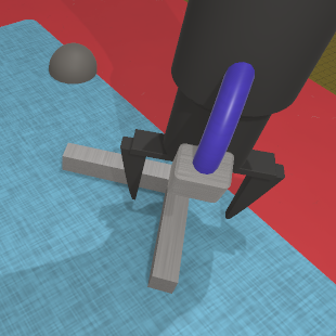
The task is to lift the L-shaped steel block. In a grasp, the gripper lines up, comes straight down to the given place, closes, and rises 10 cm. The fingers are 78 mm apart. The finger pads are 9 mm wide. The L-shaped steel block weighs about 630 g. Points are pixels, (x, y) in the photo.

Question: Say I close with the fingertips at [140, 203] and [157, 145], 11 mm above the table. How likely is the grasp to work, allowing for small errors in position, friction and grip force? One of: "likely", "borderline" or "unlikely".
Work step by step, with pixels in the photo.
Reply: Way in: clear.
The fingers overlap it by 9 mm from their tips.
Width at the pads: 19 mm
Once gripped, the pads press on it head-on.
Weight: about 630 g
Center of mass: [144, 196], 26 mm horizontally from the middle of where it's gripped
The pads can hold that.
Answer: likely
